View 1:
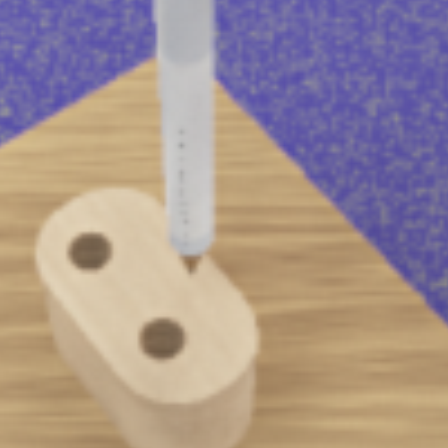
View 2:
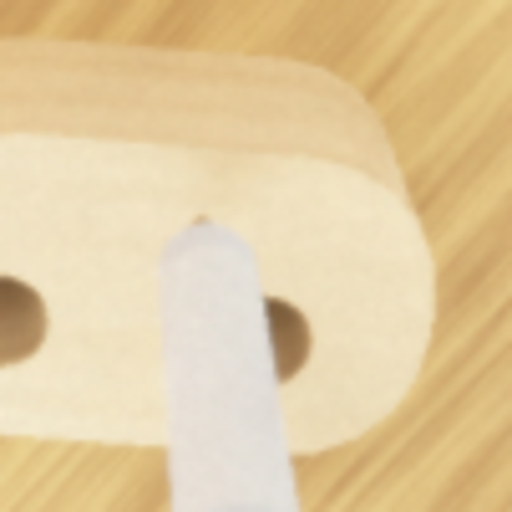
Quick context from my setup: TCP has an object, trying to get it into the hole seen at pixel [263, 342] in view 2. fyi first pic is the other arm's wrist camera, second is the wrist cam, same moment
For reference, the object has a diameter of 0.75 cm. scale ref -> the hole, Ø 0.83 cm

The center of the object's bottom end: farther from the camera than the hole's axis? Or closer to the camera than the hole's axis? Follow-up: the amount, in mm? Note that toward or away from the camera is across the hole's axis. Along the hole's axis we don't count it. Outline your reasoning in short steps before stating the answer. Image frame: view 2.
View 2: leading end at (201, 218), hole at (263, 342)
View 1: leading end at (191, 273), hole at (162, 338)
Let g be the gap along the axis, d the offset away from view 2's camera, and s the offset to the right in view 2
s ≈ -3.7 mm
In view 2 it looks -10.7 mm out along the axis: 0.37 g + 0.93 d + 0.02 s = -10.7
In view 1 it looks 11.2 mm out along the axis: 0.46 g - 0.63 d - 0.62 s = 11.2
Solving: g = 2.4 mm, d = -12.4 mm
So: Closer, 12.4 mm
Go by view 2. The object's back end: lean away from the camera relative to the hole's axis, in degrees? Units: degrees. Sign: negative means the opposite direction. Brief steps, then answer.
If it were straight, the object would be seen about 19° from end-on
It's seen about 19° from end-on
Its back end leans 19 - 19 = 0°
So: 0
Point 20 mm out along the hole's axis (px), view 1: (158, 281)
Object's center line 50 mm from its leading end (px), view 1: (186, 97)
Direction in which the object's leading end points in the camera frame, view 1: [0.02, 0.48, 0.88]
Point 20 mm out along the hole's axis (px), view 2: (279, 439)
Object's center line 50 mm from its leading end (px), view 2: (231, 477)
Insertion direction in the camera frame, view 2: [0.00, -0.37, 0.93]
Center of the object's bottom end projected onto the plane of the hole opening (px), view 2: (199, 209)
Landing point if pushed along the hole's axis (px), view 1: (191, 279)
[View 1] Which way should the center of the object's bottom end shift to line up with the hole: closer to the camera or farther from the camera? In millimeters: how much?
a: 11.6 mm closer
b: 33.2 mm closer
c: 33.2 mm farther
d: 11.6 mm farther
a
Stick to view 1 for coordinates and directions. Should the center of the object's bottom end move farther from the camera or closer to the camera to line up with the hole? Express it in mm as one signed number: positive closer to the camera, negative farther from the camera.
11.6
